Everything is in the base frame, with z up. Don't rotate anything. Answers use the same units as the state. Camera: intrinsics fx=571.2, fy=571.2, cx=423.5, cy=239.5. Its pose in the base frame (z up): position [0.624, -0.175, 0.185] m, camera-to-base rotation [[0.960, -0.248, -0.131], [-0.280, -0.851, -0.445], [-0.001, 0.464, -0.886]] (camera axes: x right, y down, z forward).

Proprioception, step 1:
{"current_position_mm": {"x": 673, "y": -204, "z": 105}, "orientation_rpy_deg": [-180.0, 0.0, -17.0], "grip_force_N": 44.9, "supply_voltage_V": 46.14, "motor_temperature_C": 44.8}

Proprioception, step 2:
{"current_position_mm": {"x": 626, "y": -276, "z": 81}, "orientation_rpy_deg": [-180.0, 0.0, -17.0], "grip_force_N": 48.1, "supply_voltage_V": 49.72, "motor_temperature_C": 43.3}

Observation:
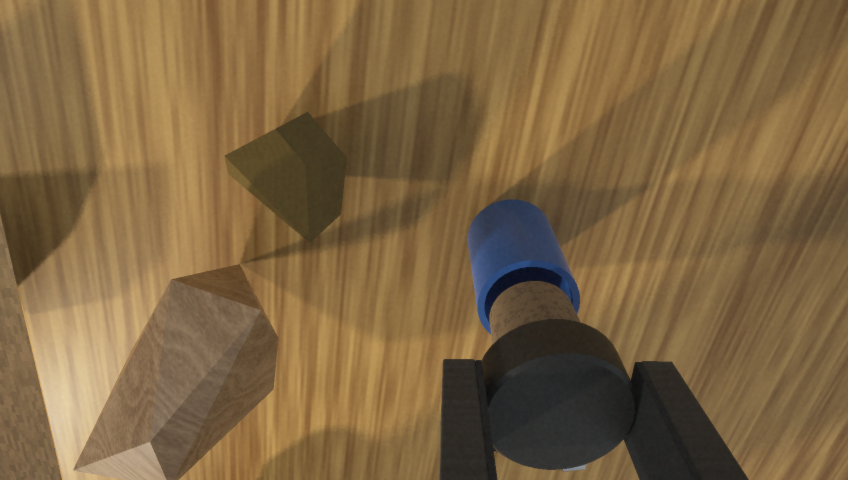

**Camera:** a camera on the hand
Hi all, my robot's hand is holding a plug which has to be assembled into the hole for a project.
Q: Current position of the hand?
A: {"x": 626, "y": -276, "z": 81}
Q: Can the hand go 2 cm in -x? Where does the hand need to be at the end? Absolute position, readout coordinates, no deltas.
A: {"x": 606, "y": -276, "z": 81}
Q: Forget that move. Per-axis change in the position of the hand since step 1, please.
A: {"x": -47, "y": -72, "z": -24}
